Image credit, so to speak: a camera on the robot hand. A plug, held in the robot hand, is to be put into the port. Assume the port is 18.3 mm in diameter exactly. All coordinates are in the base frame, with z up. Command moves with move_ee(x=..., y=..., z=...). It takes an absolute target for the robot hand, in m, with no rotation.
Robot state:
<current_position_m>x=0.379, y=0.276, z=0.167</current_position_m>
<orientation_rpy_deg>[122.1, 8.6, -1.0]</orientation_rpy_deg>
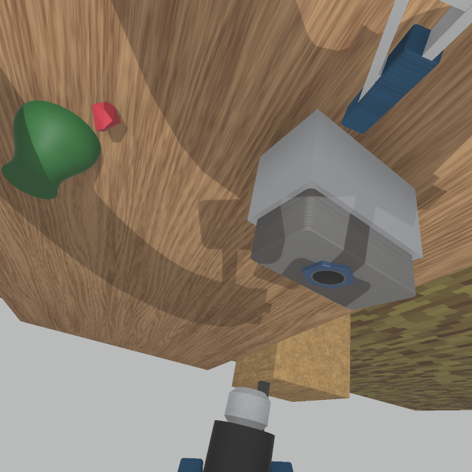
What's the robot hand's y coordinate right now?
0.276

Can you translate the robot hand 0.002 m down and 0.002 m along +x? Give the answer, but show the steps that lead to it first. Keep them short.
Now at x=0.379, y=0.276, z=0.167
Move by x=0.002, y=0.000, z=-0.002
x: 0.379 + 0.002 = 0.381
y: 0.276 + 0.000 = 0.276
z: 0.167 - 0.002 = 0.165
Answer: move_ee(x=0.381, y=0.276, z=0.165)
